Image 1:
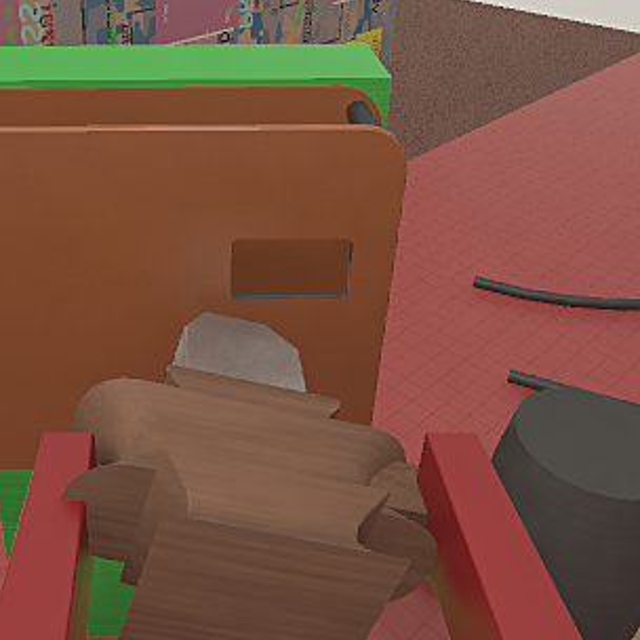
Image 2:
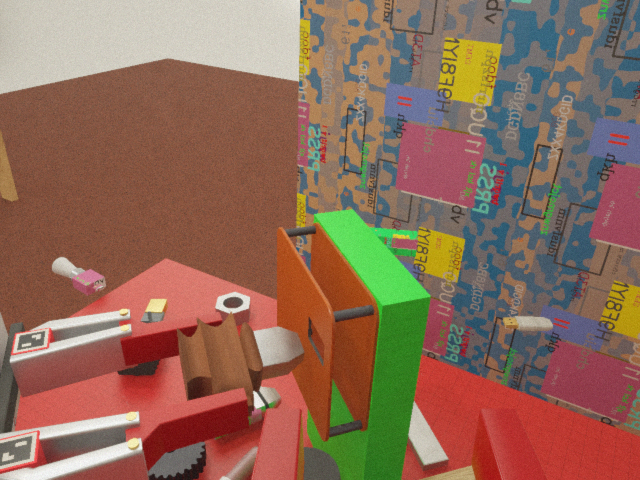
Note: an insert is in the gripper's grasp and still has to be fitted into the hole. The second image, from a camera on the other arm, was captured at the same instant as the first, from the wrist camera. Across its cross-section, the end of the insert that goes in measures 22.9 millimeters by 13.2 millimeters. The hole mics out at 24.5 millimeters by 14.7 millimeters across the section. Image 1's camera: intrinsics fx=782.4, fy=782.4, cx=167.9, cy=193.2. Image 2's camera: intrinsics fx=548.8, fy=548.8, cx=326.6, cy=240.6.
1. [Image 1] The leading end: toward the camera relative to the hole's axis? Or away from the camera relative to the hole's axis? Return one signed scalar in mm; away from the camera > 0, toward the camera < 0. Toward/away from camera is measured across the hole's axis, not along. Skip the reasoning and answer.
10.5
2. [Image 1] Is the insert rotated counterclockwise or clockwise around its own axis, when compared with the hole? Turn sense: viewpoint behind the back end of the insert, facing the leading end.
Clockwise
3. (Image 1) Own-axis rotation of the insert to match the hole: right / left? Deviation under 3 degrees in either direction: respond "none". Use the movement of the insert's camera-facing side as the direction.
Left
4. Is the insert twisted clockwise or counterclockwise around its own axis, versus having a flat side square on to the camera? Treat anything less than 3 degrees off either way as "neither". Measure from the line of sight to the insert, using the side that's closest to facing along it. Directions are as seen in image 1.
Clockwise
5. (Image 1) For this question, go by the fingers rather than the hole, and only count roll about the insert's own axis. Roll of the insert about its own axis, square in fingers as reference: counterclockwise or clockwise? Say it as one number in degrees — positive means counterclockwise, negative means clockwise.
-14.9
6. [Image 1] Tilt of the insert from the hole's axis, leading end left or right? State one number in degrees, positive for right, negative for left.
0.0
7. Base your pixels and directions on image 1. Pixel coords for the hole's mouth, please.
[290, 269]
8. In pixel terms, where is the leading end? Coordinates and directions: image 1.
[230, 332]
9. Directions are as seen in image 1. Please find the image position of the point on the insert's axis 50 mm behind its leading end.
[249, 536]
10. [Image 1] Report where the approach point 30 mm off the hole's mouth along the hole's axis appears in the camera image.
[312, 365]
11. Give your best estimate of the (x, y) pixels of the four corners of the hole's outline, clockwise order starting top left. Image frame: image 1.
[231, 239], [353, 238], [346, 299], [229, 299]
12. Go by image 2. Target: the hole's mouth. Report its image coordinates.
[315, 340]
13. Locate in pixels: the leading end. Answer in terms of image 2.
[300, 346]
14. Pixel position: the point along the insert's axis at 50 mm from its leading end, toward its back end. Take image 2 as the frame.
[206, 365]
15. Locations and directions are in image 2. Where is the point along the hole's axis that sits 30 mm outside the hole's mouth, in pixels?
[258, 352]
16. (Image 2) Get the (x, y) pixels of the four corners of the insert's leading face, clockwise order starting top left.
[297, 332], [304, 352], [303, 360], [296, 341]
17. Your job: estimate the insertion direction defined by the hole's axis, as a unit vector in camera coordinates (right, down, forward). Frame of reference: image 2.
[0.94, -0.13, 0.32]
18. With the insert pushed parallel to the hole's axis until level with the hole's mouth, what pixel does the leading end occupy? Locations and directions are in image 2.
[307, 345]
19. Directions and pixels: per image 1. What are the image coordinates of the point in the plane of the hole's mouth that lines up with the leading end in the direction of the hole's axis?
[229, 320]
